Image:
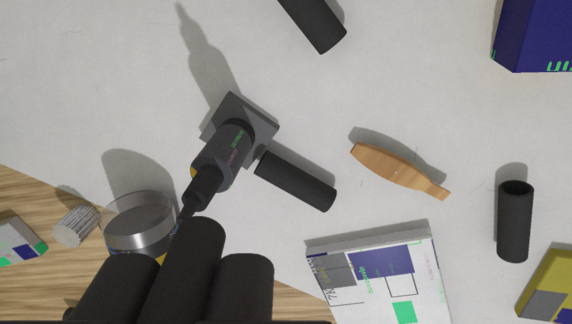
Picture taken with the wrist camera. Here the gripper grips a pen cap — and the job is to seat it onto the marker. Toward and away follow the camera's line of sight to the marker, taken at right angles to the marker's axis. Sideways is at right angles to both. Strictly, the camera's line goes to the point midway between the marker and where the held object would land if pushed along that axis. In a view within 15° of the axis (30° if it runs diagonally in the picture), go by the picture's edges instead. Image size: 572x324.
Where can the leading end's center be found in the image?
(201, 234)
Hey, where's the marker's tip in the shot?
(180, 222)
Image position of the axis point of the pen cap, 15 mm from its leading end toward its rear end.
(187, 277)
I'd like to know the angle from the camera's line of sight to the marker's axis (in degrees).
48.3
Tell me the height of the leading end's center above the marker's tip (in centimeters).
0.93
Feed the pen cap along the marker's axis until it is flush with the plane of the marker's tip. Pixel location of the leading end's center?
(213, 212)
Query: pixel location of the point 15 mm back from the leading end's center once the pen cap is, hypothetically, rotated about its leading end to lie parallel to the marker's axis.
(178, 277)
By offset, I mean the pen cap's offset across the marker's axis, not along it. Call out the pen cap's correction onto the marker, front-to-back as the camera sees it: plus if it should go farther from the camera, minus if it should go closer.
+10.3 mm
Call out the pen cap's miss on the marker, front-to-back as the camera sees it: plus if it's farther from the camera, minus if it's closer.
-10.3 mm
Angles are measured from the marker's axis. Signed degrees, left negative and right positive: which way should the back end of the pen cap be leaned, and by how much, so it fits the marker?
-6.6°
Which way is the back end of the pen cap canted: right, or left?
It's canted right.
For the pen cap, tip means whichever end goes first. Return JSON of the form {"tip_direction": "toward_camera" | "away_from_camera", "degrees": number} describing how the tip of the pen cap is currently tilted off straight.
{"tip_direction": "away_from_camera", "degrees": 5.3}
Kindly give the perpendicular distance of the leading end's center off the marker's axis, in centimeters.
1.24
